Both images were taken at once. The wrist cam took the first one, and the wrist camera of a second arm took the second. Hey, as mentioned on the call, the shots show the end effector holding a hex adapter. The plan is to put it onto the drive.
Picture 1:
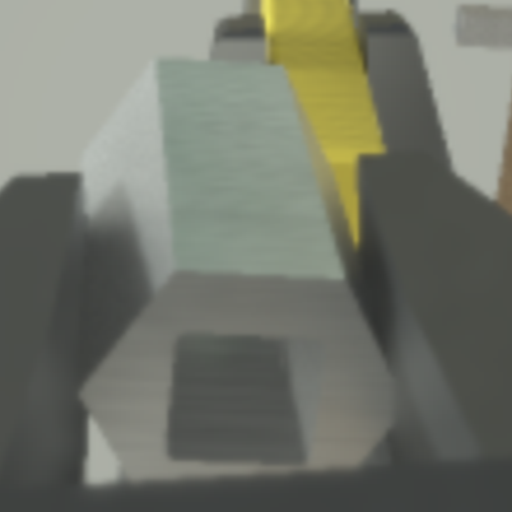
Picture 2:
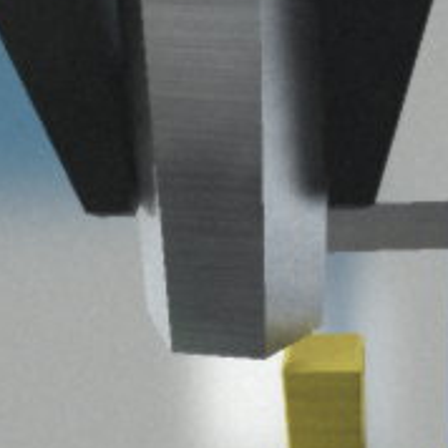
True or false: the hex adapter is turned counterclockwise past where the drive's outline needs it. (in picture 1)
False
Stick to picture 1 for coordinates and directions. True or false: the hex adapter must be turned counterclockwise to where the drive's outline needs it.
True
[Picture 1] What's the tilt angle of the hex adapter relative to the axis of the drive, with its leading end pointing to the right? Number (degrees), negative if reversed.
-4
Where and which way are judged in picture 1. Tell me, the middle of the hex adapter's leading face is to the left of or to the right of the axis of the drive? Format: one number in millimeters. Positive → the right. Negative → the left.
-10.5
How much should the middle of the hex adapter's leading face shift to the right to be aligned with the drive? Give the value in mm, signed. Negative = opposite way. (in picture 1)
10.5
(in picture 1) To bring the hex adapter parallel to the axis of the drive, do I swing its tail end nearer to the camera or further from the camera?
nearer
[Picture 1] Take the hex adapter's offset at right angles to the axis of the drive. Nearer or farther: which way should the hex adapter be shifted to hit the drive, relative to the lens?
Farther
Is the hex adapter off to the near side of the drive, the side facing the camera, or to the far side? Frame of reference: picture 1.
near
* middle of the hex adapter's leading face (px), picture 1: (208, 161)
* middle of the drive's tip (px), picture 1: (330, 203)
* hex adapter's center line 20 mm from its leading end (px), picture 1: (225, 271)
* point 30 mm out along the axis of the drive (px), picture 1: (354, 372)
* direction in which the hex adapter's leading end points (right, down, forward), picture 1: [-0.08, -0.41, 0.91]
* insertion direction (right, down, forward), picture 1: [0.00, -0.37, 0.93]
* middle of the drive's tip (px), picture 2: (323, 346)
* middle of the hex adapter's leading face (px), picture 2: (235, 321)
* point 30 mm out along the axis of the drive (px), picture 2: (307, 74)
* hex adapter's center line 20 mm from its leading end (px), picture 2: (228, 155)
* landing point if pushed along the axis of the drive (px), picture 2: (236, 333)
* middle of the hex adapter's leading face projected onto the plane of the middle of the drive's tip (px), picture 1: (208, 154)
